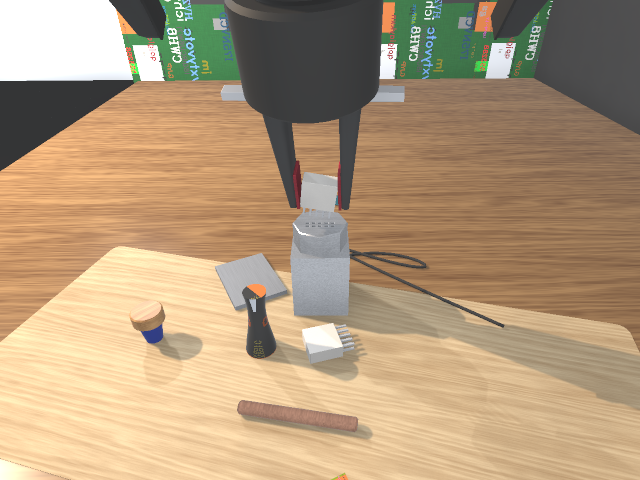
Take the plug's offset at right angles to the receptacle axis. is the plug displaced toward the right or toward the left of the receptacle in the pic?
toward the left
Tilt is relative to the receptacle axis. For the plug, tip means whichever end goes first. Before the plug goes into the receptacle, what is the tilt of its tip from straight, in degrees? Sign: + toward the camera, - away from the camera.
-17°
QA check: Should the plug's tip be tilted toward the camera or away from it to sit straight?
The tip should be tilted 17° toward the camera.
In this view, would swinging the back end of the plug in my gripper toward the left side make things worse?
No
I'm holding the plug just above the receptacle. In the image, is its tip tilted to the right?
No
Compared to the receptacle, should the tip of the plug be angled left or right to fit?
Right.
